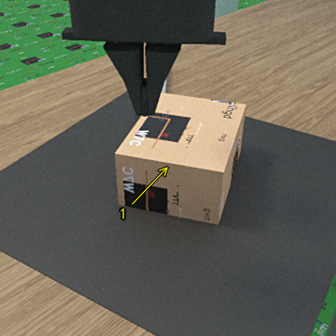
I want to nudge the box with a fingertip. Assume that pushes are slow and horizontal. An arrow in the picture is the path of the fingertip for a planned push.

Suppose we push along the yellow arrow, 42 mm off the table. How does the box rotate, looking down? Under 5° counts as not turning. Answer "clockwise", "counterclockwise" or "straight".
straight
